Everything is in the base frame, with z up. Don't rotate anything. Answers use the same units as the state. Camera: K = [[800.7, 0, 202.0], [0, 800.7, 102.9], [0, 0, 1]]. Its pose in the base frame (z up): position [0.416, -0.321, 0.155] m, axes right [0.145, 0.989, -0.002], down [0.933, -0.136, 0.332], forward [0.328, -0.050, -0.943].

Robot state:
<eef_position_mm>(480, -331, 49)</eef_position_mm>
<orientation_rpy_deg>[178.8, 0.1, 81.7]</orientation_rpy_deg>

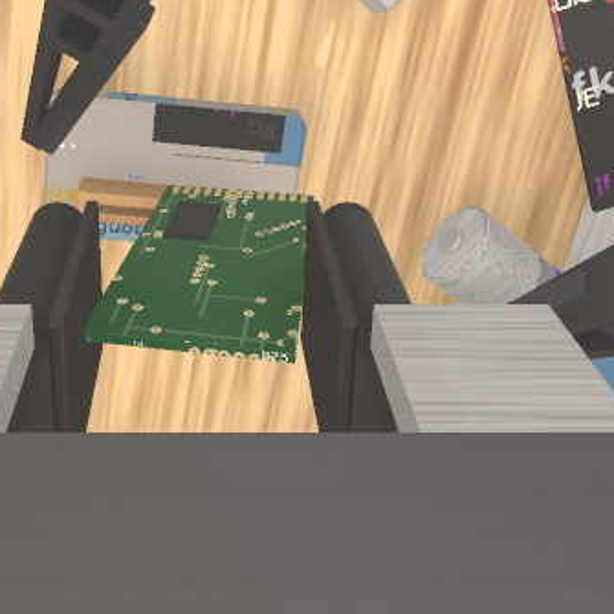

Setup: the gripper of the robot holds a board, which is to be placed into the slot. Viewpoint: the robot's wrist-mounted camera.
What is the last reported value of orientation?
[178.8, 0.1, 81.7]

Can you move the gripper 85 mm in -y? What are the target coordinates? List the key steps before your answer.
Now at (480, -331, 49)
Move by (0, -85, 0)
x: 480 + 0 = 480
y: -331 - 85 = -416
z: 49 + 0 = 49
Answer: (480, -416, 49)
